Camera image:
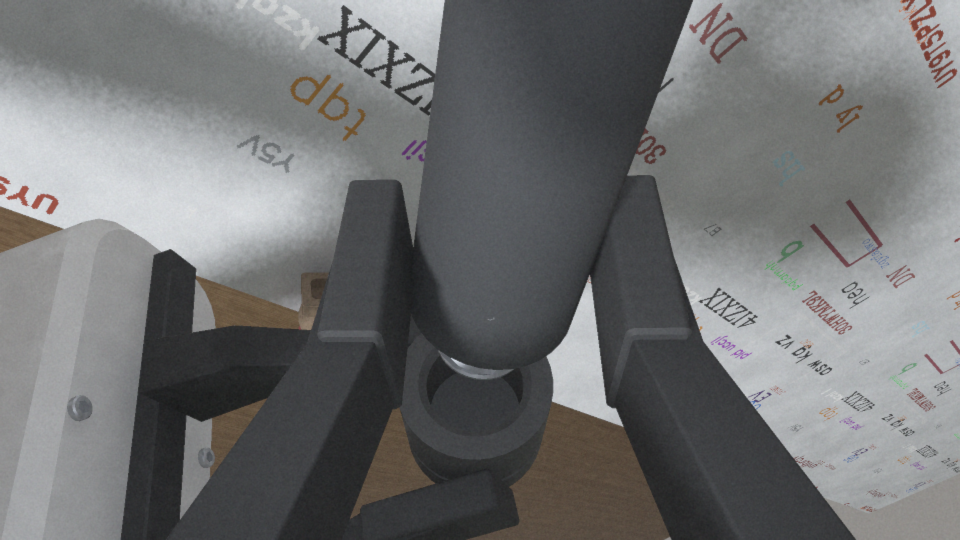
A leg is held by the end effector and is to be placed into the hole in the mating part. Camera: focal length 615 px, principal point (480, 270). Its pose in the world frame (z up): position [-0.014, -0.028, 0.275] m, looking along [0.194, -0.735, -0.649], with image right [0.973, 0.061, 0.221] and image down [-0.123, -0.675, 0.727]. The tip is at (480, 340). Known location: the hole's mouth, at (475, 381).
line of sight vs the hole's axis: 24 degrees
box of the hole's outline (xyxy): [426, 338, 523, 428]

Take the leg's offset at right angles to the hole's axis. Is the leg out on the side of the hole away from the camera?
Yes

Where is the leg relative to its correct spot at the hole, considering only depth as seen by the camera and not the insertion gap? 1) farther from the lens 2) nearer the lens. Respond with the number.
1
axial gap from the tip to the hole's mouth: 9 mm
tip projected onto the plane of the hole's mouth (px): (480, 363)

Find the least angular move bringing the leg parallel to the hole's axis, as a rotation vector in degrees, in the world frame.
[1, -1, 7]
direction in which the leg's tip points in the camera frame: [-0.13, 0.60, 0.79]

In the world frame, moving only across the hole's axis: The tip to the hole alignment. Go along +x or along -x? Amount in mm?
-x, 2 mm
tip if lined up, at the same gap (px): (474, 358)

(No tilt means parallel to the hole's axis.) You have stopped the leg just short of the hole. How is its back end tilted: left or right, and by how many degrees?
Right, 7°

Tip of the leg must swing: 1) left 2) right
2

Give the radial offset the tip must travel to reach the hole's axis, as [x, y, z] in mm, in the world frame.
[-1.6, -0.5, 3.1]

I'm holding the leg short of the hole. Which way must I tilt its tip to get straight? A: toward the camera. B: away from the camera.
B

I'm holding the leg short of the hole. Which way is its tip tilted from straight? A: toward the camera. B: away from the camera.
A

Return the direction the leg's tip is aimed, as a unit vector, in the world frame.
[-0.04, -0.99, -0.11]
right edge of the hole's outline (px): (523, 381)
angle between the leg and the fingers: 88 degrees
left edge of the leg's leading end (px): (437, 337)

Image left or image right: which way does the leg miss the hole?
Image right

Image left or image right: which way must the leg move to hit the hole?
Image left
